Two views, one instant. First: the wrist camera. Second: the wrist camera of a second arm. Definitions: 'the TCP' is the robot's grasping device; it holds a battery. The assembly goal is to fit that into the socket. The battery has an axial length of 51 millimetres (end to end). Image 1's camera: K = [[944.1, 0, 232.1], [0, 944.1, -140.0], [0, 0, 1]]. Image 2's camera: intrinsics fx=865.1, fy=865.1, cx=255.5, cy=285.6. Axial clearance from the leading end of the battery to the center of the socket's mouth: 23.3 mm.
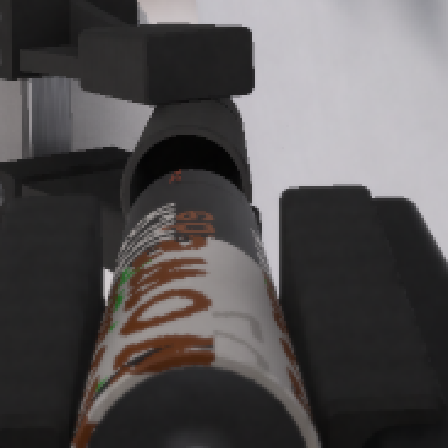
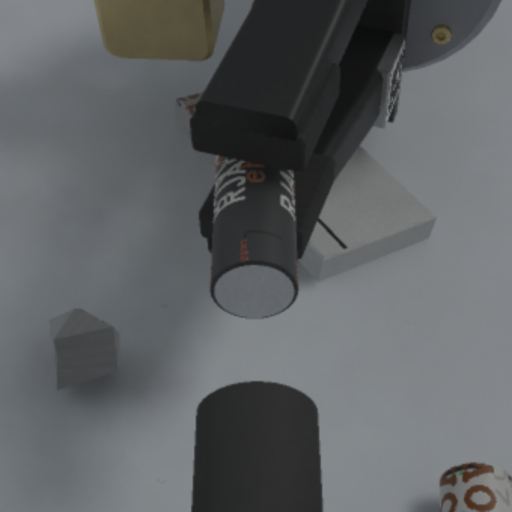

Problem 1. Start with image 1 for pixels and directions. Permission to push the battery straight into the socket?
No. Swing the battery's back end 2° left, pivoting on its tip. Move the battery 1.4 mm left and 0.5 mm down in the image. Then push it straight in.
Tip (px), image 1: [191, 237]
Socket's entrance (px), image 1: [186, 192]
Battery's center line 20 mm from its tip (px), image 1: [192, 302]
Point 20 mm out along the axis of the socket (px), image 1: [179, 234]
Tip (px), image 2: [254, 292]
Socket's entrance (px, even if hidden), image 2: [257, 413]
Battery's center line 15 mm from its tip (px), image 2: [254, 226]
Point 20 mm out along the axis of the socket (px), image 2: [257, 302]
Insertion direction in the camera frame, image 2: [0.00, 0.77, -0.63]
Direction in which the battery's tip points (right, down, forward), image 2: [0.00, 0.75, -0.66]
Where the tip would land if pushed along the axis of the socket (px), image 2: [254, 418]
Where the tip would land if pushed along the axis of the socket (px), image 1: [197, 188]

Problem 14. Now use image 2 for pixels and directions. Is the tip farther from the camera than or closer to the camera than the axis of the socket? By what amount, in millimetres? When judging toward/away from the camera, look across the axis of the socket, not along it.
1.4 mm farther

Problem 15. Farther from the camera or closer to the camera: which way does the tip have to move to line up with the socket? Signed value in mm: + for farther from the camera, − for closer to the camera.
-1.4
